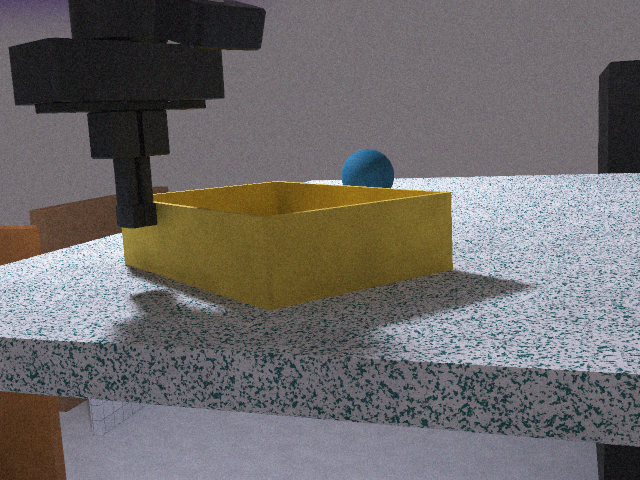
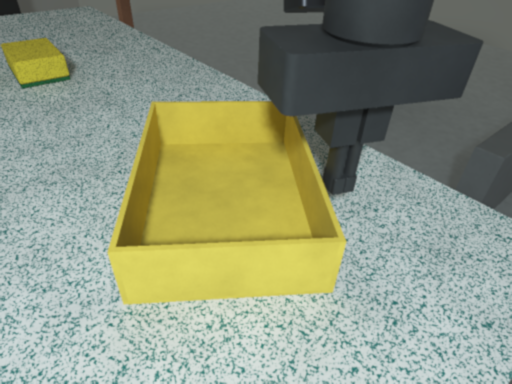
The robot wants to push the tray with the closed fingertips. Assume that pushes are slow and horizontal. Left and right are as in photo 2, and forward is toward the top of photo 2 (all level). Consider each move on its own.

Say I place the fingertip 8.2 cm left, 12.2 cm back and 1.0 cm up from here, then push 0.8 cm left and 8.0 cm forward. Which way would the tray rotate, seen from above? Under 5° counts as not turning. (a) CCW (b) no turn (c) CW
b

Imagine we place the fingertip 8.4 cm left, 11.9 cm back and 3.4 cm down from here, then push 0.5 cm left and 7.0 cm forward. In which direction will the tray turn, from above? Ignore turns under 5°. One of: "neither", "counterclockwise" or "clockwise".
neither

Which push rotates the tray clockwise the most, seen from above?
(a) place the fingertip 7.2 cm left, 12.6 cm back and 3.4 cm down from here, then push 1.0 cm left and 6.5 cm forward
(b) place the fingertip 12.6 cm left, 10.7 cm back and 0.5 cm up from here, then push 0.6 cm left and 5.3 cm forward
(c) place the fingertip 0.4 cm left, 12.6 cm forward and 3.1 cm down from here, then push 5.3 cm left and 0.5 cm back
(b)

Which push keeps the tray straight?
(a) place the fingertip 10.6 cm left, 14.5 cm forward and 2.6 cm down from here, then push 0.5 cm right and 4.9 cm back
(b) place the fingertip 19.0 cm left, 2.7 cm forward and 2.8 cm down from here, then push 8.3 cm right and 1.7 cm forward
(a)

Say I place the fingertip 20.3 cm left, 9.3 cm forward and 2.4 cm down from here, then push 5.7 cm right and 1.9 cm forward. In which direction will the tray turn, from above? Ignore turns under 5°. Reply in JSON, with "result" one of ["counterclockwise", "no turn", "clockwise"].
{"result": "clockwise"}

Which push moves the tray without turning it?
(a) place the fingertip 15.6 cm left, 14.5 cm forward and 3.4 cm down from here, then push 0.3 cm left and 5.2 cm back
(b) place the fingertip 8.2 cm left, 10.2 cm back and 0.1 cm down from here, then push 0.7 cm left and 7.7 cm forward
(b)

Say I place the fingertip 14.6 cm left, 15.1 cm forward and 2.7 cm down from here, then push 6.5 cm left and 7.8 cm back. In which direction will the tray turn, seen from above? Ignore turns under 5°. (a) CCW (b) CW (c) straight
a

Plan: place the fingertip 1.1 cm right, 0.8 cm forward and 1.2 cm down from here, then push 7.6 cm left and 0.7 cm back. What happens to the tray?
It slides, and turns clockwise by about 10° (seen from above).

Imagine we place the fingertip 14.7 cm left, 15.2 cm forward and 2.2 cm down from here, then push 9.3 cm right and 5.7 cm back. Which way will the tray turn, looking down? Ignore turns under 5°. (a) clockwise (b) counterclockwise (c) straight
a
